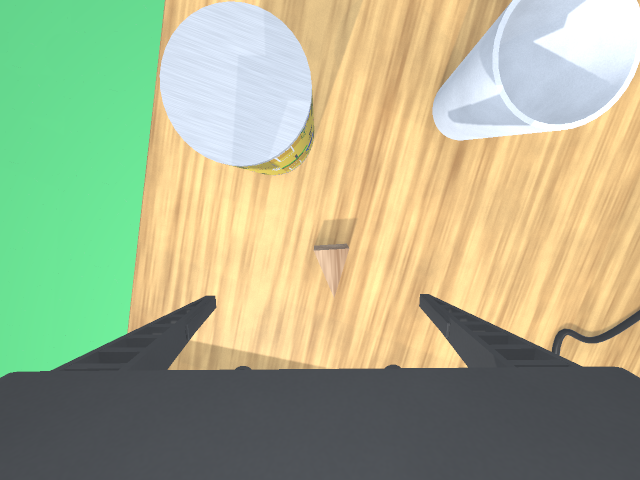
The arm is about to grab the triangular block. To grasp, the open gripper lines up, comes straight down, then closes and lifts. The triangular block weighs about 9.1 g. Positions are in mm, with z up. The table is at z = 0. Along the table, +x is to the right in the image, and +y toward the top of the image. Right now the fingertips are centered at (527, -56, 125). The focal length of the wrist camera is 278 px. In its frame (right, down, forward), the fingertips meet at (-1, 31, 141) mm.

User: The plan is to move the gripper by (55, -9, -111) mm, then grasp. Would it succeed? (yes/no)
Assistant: no
